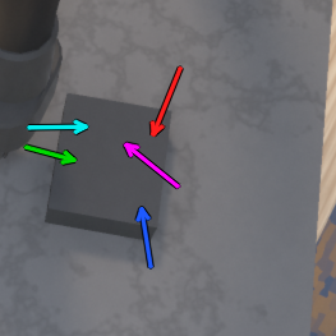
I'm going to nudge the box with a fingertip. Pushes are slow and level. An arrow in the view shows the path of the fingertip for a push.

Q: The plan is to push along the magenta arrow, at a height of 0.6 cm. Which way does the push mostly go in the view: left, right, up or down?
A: left

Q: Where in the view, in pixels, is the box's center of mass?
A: (108, 166)

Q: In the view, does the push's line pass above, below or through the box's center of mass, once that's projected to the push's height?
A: Above it

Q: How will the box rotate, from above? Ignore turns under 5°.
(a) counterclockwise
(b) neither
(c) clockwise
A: a
